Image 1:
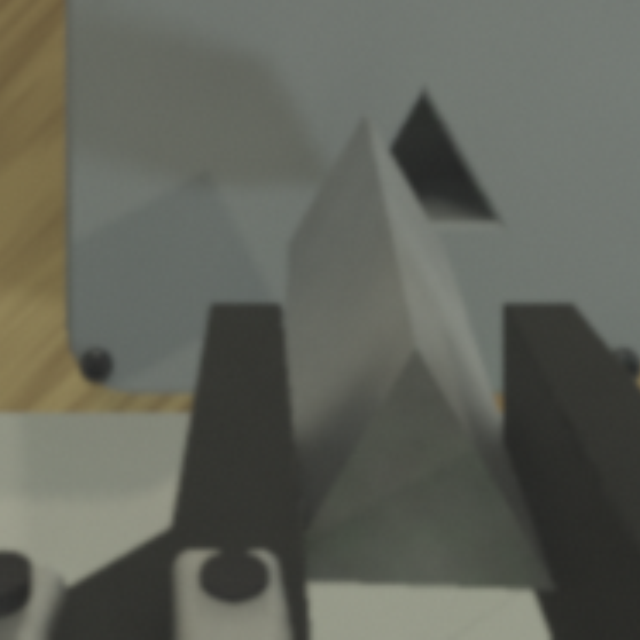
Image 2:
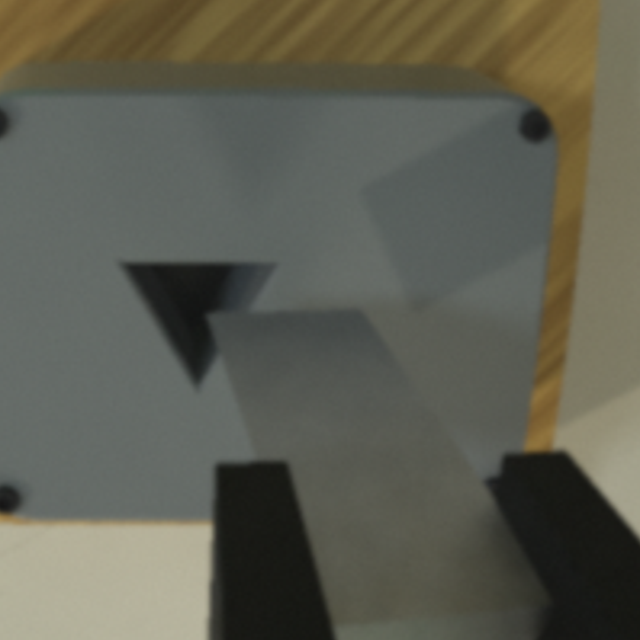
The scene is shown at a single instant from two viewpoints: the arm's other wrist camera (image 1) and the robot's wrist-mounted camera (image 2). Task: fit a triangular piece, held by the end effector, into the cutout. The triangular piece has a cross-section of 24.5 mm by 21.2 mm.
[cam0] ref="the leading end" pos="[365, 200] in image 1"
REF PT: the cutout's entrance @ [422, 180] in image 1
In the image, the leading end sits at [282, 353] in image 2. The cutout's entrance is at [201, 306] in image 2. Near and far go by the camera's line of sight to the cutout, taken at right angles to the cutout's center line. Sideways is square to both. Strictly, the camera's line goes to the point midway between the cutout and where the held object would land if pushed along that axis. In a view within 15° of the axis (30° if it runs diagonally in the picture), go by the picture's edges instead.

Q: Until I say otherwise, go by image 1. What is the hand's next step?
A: Swing the triangular piece's back end 2.9° to the right, pivoting on its leading end. Shift the triangular piece 10 mm to the right and 6 mm further from the camera. Then push it straight in.
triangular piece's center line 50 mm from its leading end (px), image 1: [389, 343]
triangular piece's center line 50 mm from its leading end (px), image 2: [358, 512]
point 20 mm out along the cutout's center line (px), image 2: [210, 351]
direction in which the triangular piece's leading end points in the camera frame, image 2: [-0.05, -0.25, 0.97]
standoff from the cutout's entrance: 17 mm
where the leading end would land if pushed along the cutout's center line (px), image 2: [269, 315]
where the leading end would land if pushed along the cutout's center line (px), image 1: [355, 169]
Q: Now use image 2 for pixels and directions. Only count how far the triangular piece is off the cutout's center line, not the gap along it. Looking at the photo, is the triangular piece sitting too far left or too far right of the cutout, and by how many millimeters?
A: Too far right, 11 mm
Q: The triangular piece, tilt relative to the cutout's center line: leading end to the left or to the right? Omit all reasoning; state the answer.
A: left
